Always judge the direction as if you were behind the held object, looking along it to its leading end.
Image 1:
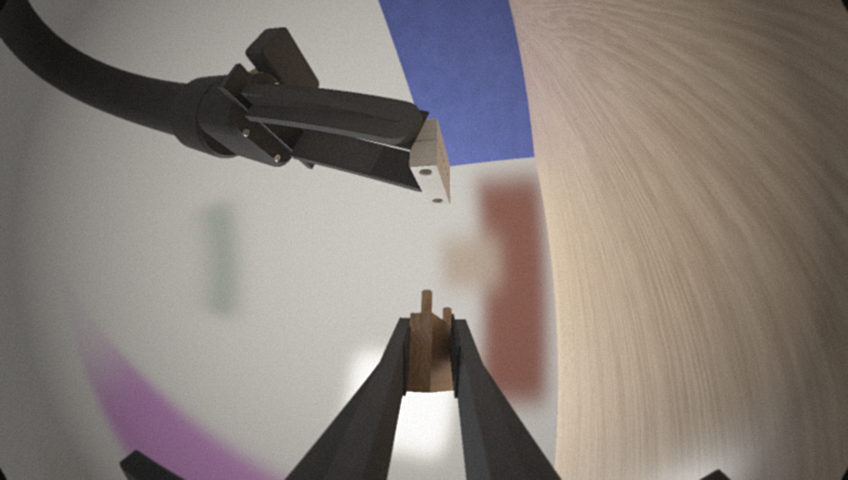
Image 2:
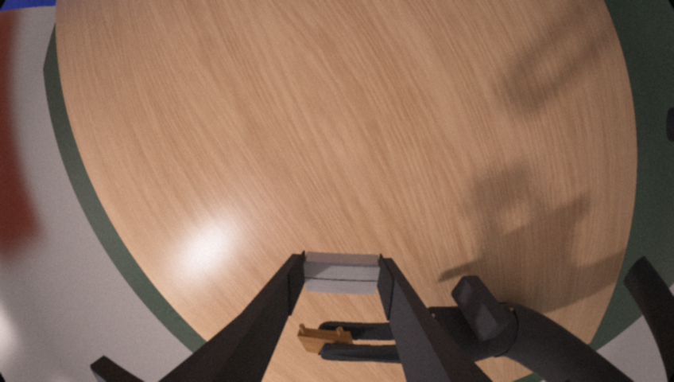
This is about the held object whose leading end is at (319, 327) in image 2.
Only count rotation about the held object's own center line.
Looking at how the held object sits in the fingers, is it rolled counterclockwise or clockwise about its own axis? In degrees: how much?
Counterclockwise, 18.5°
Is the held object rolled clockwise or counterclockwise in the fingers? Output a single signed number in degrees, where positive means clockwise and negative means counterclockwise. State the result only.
-18.5
